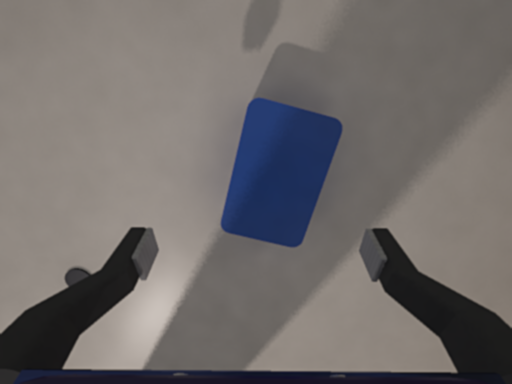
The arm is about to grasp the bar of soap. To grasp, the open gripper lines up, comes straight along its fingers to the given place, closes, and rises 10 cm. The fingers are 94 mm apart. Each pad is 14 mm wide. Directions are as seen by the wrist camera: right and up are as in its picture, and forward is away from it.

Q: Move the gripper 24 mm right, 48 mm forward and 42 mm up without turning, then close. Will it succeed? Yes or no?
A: Yes

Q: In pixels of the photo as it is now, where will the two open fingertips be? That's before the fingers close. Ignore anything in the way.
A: [222, 160] and [368, 160]

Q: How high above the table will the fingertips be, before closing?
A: 21 mm

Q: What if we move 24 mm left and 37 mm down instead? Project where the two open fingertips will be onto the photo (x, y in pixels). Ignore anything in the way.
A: [104, 320] and [309, 321]

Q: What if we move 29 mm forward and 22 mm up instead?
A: [175, 191] and [340, 191]

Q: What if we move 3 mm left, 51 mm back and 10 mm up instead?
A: [66, 235] and [430, 236]

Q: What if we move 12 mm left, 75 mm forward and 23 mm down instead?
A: [179, 250] and [304, 251]
